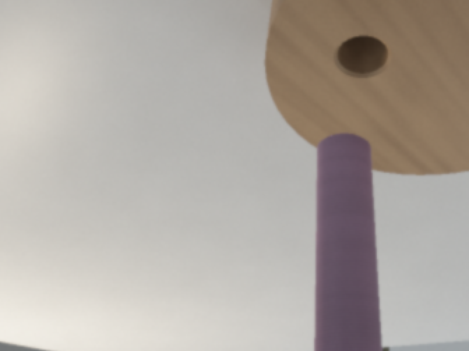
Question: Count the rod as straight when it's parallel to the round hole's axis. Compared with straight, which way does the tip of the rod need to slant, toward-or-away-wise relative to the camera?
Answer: Away from the camera

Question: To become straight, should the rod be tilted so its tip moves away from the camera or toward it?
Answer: It should be tilted so its tip moves away from the camera.

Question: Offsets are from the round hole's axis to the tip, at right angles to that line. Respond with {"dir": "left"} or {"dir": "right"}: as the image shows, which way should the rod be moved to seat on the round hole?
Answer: {"dir": "right"}

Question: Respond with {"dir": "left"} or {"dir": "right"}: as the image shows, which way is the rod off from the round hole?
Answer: {"dir": "left"}

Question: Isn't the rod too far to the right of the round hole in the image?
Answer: No
